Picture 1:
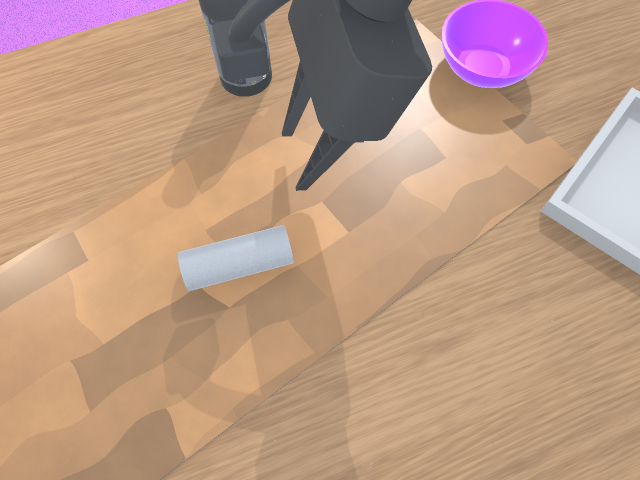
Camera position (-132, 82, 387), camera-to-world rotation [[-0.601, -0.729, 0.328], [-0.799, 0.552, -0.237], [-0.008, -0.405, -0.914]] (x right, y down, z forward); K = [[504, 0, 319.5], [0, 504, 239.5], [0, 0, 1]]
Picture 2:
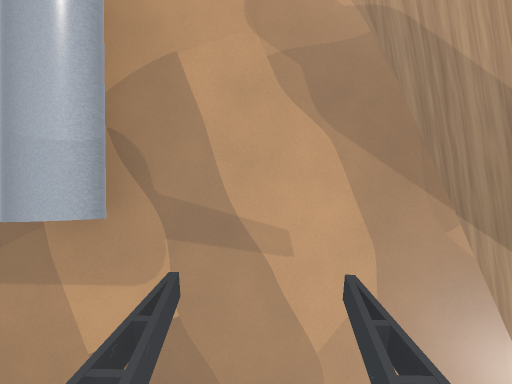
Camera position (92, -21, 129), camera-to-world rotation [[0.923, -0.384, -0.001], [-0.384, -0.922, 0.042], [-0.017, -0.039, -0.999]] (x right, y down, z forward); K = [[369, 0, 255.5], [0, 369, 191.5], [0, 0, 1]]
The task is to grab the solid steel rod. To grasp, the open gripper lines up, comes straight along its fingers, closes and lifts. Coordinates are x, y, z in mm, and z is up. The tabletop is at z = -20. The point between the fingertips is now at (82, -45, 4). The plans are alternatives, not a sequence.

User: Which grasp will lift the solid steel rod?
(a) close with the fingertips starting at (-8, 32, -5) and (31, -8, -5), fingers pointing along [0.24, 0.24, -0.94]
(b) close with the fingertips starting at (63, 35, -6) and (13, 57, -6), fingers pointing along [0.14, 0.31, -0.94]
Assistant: (b)

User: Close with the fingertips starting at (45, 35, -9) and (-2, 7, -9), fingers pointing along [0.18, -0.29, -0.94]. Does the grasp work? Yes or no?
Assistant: No

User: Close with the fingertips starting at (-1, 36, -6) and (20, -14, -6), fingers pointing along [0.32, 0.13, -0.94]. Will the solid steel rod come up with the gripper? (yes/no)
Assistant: no

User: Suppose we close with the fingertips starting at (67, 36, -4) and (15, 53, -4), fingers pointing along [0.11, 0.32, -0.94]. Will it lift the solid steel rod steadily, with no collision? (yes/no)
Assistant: yes

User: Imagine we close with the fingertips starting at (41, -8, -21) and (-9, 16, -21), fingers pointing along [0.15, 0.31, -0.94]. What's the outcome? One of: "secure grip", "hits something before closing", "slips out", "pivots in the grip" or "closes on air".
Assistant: hits something before closing

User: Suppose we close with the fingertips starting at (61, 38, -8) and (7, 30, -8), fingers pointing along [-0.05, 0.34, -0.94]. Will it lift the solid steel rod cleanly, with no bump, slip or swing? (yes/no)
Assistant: no

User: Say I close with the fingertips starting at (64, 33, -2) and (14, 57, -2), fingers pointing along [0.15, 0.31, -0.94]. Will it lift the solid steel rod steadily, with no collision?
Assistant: Yes.

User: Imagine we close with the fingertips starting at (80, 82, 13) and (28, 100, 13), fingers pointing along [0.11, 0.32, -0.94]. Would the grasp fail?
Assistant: Yes.

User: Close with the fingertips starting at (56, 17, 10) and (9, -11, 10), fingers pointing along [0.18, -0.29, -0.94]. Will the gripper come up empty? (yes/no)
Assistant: yes

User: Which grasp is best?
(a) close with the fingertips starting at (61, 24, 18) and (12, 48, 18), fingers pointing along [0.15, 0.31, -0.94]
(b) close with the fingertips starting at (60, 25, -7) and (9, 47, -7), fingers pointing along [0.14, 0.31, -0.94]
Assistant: (b)

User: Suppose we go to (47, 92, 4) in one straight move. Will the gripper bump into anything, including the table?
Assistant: Yes

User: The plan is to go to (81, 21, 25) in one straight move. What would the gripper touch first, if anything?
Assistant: Nothing

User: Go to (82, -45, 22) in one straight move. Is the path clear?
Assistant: Yes.

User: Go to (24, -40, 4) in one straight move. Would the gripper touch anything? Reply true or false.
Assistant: false
